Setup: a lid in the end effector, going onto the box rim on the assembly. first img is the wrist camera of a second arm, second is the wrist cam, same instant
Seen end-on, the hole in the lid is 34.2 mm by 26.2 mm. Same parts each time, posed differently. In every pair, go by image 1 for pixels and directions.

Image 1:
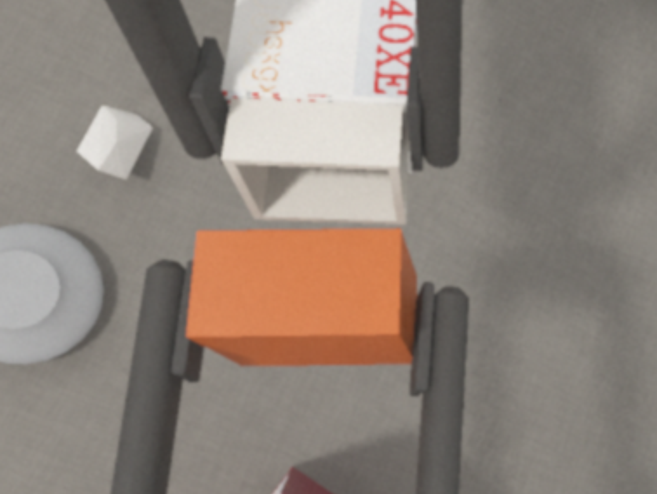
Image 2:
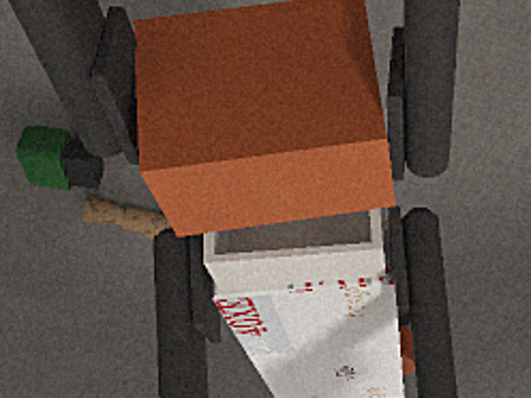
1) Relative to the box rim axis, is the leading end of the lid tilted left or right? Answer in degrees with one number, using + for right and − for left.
-2.5
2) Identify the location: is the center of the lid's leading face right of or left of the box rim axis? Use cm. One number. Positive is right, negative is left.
0.05
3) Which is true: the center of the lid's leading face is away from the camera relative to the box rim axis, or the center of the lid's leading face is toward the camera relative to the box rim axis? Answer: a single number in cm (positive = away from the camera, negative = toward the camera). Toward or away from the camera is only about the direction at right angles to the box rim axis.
0.23
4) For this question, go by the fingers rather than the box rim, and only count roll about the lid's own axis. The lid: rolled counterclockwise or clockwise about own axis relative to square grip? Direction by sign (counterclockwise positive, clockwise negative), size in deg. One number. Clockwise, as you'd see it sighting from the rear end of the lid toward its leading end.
11.8
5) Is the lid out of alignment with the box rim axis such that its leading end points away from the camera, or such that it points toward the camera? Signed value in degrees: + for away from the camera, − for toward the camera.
-4.5
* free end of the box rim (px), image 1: (321, 194)
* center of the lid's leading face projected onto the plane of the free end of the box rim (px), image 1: (323, 200)

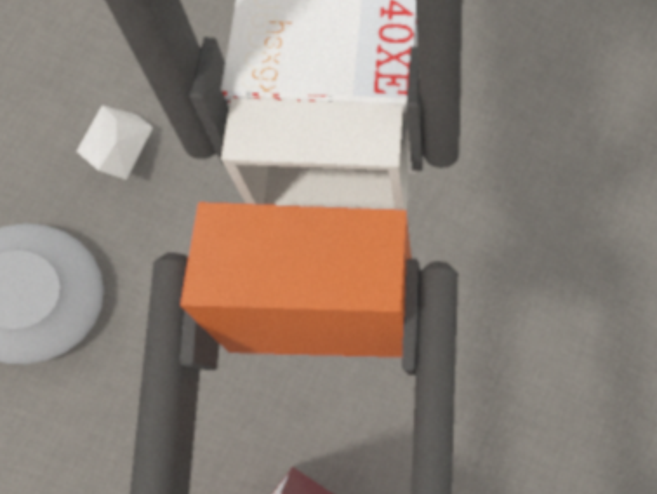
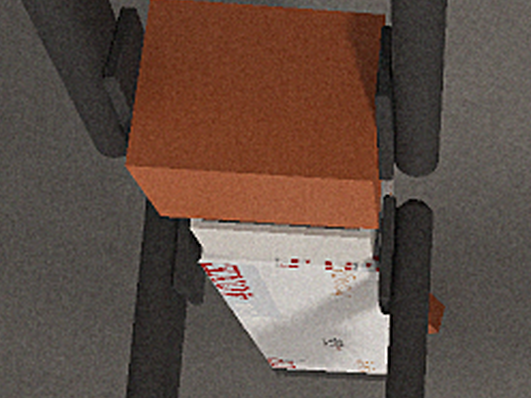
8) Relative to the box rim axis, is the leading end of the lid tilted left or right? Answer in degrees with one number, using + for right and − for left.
0.0
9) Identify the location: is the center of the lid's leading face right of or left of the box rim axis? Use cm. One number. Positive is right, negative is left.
0.00
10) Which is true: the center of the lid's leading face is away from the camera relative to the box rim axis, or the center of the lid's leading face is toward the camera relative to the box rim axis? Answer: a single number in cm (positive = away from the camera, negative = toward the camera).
0.00
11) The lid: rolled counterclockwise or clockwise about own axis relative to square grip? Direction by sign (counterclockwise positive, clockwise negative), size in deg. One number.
0.0
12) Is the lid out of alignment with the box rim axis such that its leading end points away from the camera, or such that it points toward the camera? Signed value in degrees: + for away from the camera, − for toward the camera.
0.0
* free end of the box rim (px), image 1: (321, 194)
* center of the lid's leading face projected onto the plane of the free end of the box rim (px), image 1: (321, 194)

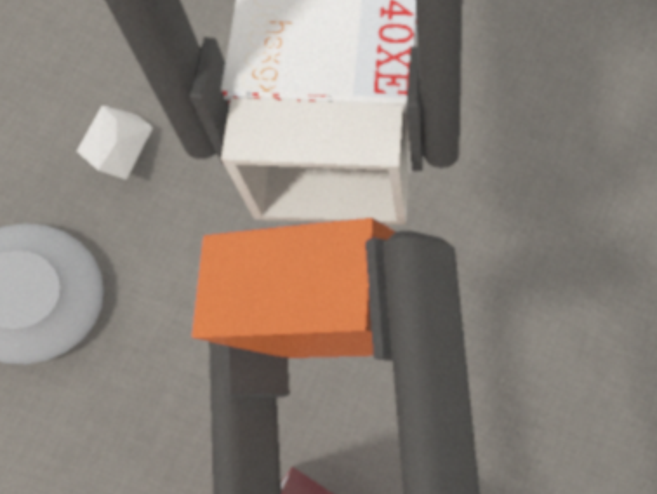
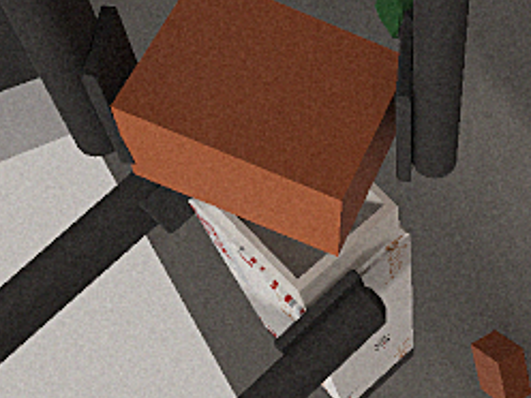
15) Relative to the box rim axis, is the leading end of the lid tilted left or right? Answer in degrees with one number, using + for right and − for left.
-1.2
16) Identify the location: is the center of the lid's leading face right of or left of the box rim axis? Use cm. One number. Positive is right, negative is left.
0.27
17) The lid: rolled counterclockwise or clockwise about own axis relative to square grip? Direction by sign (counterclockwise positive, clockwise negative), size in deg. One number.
-18.0
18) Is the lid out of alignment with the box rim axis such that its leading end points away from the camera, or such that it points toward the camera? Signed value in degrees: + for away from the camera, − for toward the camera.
-8.4
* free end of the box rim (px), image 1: (321, 194)
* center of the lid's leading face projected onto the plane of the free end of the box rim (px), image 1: (334, 196)

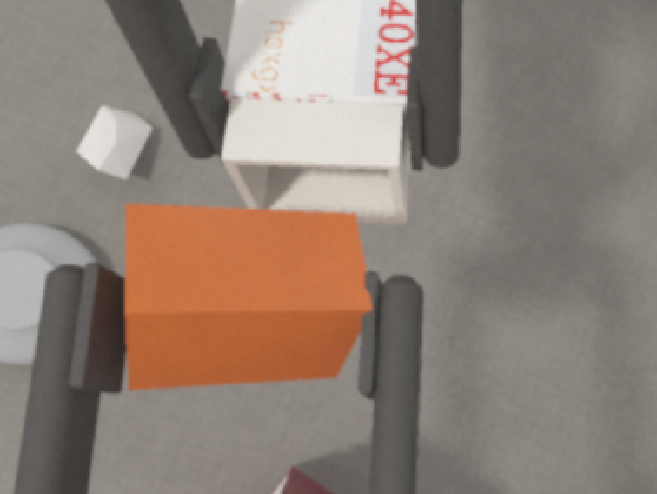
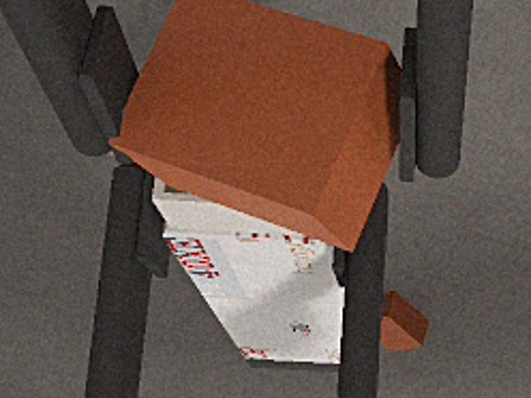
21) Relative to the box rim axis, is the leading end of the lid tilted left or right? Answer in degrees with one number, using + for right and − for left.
-10.9
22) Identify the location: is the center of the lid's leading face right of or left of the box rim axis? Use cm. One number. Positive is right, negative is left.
-1.37
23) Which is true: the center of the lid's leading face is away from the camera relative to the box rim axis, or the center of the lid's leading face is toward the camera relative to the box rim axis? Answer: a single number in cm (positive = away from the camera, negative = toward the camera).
-0.48
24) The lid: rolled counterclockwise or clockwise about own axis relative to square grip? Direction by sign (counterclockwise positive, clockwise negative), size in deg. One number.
-19.5
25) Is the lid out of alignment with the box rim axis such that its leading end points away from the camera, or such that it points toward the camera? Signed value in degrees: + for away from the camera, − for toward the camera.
9.6
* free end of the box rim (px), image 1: (321, 194)
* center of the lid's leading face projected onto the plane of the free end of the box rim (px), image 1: (250, 171)

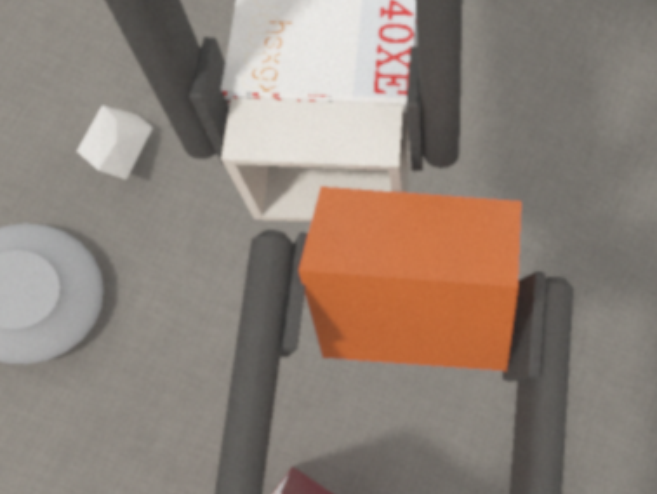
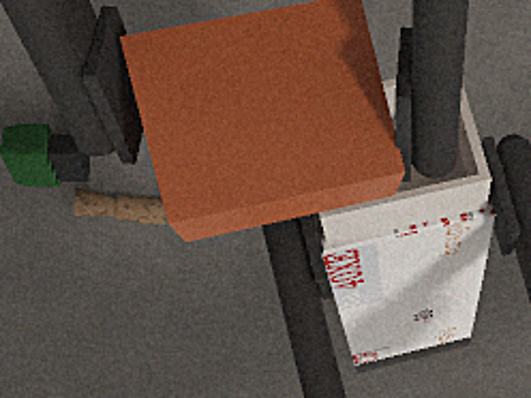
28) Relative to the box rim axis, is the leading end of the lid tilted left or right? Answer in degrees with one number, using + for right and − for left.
5.1
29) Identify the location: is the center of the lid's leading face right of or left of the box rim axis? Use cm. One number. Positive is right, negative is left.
2.09
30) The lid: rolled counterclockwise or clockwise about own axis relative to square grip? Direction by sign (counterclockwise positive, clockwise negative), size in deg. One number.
17.6
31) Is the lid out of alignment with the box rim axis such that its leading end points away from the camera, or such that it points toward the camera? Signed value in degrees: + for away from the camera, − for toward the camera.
13.9
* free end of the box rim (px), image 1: (321, 194)
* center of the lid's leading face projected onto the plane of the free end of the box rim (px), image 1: (425, 198)
